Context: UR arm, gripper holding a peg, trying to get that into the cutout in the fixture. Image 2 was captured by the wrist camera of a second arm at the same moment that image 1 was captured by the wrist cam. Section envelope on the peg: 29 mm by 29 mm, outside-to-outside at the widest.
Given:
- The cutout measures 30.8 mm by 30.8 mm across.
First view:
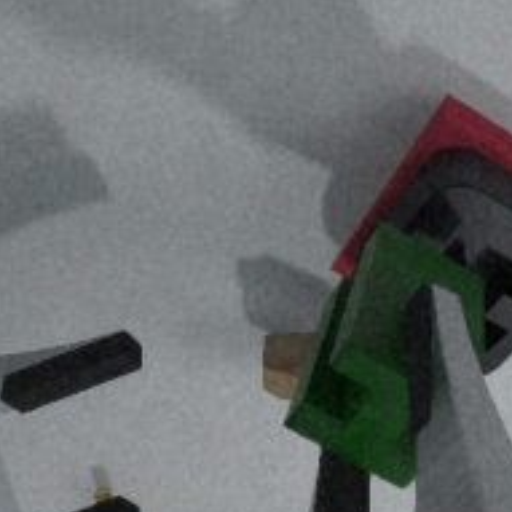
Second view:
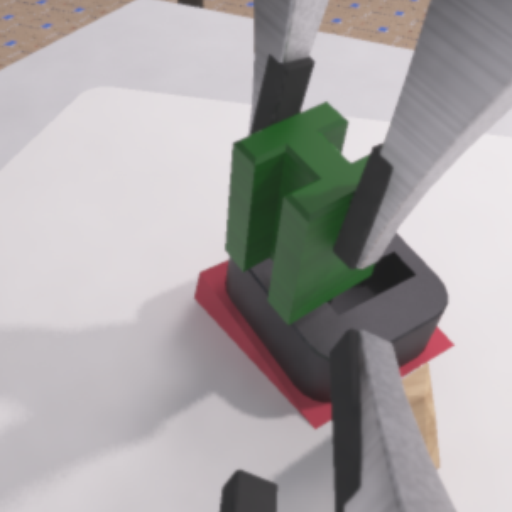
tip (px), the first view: (403, 285)
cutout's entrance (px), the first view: (475, 294)
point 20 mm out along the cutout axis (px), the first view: (479, 346)
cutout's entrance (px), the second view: (346, 258)
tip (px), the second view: (297, 265)
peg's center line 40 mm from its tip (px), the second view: (316, 165)
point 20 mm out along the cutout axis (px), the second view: (361, 214)
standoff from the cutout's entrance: 11 mm
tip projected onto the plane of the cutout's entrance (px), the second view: (290, 289)
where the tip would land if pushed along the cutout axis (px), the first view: (406, 259)
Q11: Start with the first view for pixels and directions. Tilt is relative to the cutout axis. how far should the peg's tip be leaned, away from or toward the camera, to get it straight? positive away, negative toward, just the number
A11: -2°
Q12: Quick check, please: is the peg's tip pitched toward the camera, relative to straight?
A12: No
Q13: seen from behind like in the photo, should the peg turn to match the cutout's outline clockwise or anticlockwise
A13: clockwise
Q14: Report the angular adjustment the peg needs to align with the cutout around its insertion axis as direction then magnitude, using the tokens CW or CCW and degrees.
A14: CW 3
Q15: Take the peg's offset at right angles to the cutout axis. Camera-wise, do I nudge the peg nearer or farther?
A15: farther
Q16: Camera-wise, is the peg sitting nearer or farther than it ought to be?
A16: nearer
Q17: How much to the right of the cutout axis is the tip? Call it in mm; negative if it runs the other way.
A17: -19
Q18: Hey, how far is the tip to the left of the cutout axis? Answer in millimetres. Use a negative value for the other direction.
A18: 19
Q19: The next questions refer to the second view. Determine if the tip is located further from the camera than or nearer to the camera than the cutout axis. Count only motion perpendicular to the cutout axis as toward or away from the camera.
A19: nearer
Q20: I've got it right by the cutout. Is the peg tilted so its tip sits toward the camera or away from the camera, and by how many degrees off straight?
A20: Tip away from the camera, 3°
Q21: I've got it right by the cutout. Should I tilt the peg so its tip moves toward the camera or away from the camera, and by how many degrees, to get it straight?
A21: Tip toward the camera, 3°
